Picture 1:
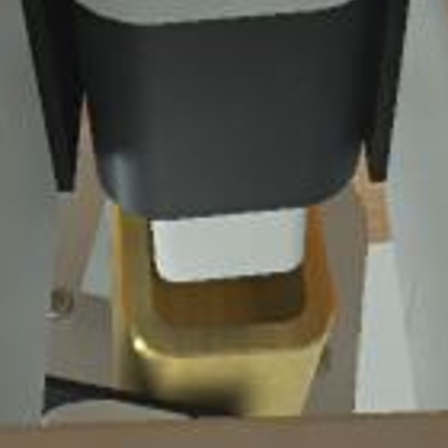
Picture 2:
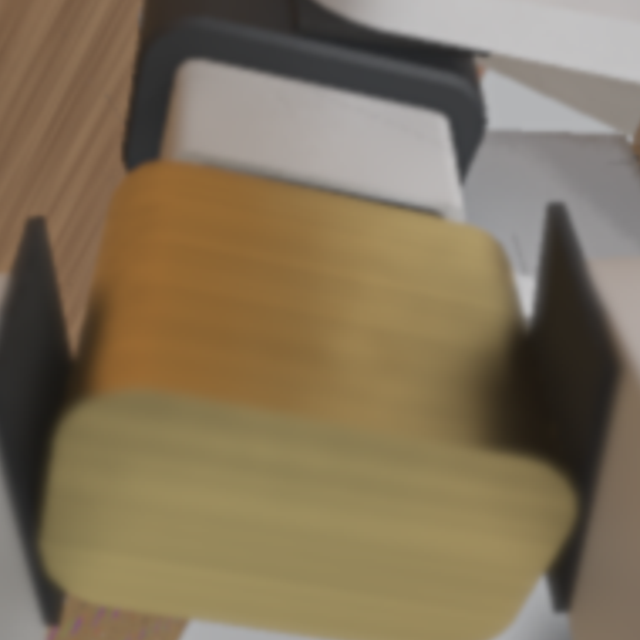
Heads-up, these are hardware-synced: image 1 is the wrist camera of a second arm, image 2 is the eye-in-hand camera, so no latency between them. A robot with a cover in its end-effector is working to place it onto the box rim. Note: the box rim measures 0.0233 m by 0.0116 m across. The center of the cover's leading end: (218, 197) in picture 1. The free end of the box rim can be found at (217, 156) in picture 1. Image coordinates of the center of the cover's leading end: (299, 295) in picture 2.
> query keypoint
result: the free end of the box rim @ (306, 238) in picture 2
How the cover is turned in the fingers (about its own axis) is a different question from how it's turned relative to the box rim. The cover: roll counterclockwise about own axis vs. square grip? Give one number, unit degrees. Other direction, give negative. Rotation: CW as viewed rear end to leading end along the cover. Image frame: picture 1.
-16
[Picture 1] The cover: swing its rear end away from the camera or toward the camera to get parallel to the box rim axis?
toward
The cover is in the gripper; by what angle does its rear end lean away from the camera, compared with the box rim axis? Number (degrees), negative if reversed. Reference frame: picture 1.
2
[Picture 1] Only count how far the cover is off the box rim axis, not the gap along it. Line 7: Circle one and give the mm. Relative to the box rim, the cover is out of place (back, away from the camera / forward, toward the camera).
Back, away from the camera, 0.6 mm
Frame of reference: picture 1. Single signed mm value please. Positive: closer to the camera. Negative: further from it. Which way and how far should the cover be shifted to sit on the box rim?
0.6
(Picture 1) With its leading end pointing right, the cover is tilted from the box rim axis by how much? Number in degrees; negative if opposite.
6
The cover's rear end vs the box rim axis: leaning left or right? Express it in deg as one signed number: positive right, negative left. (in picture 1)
-6
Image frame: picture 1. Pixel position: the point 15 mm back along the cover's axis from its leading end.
(204, 283)
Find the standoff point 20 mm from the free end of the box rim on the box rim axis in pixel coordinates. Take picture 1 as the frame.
(220, 282)
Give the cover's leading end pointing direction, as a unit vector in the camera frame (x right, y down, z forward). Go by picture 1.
[0.10, -0.70, -0.71]
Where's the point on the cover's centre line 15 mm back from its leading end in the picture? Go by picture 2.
(302, 429)
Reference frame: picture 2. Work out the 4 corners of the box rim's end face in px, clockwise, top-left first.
(171, 146), (471, 208), (422, 317), (147, 266)
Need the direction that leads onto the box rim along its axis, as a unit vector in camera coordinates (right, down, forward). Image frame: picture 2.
[-0.02, -0.75, 0.66]
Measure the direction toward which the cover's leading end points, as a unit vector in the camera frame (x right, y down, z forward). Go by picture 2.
[-0.01, -0.67, 0.74]
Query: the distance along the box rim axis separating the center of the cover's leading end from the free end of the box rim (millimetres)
6.8 mm
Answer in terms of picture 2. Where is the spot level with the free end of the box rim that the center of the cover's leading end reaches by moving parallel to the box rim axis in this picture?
(298, 237)
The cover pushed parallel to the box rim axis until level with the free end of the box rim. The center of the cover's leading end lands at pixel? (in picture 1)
(217, 150)
